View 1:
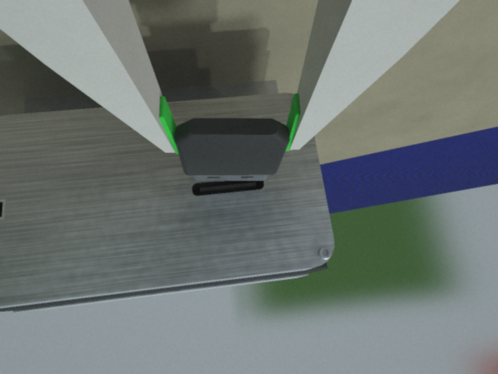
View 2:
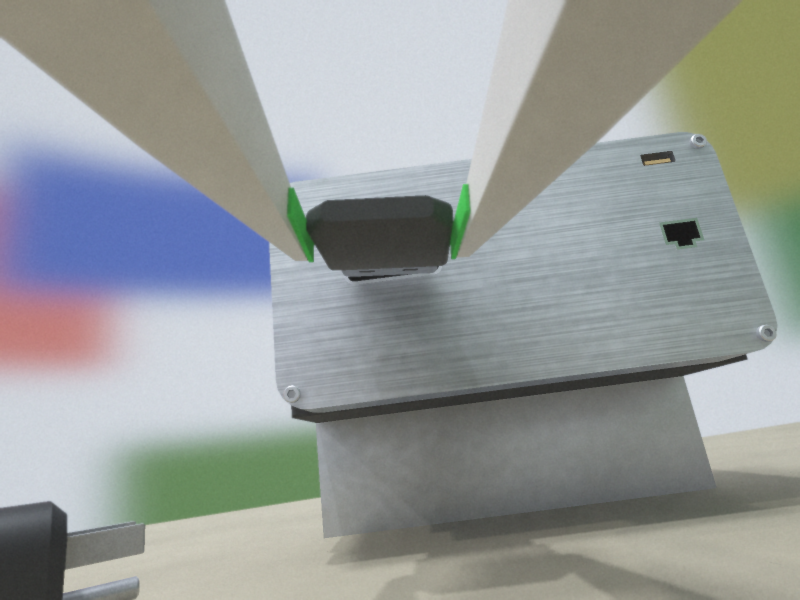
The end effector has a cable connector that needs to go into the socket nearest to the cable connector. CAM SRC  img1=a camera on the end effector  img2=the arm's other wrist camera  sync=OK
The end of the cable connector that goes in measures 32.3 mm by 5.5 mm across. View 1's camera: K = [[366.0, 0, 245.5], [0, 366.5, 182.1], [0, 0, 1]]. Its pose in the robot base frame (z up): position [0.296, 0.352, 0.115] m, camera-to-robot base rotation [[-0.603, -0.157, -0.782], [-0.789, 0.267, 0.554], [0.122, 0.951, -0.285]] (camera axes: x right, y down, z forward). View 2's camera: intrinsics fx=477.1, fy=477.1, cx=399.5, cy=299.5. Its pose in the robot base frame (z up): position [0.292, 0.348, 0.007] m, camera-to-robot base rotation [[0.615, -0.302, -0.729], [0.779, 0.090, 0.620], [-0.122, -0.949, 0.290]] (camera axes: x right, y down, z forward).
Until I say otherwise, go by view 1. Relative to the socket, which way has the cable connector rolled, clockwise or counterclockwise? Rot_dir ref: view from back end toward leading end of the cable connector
Clockwise
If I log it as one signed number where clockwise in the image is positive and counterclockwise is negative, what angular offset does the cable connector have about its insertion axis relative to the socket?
5.4°
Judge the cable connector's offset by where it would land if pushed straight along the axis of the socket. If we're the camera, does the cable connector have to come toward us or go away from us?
toward us
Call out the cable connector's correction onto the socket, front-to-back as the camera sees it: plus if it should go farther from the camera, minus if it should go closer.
-2.7 mm
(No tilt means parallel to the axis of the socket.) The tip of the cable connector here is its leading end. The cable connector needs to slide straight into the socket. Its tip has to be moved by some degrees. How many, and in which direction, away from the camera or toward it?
1.8 degrees, away from the camera.
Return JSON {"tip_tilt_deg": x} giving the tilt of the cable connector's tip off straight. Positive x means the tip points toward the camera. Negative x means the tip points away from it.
{"tip_tilt_deg": 1.8}
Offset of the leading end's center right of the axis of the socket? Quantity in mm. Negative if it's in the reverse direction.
0.7
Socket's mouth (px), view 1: (228, 186)
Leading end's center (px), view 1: (230, 175)
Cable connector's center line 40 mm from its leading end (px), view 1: (232, 134)
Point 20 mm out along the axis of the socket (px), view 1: (228, 172)
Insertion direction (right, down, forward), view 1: [-0.05, 0.29, 0.95]
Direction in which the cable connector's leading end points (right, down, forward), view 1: [-0.06, 0.32, 0.94]
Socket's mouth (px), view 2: (393, 268)
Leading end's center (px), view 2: (389, 267)
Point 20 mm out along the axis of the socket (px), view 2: (389, 246)
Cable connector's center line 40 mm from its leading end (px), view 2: (378, 217)
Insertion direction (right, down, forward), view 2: [0.04, 0.29, 0.96]
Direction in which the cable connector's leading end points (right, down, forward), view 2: [0.05, 0.26, 0.97]
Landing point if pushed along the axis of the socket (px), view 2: (390, 275)
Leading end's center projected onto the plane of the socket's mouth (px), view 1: (229, 180)
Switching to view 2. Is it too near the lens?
Yes
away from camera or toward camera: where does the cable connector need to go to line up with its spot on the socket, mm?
away from camera, 2.5 mm
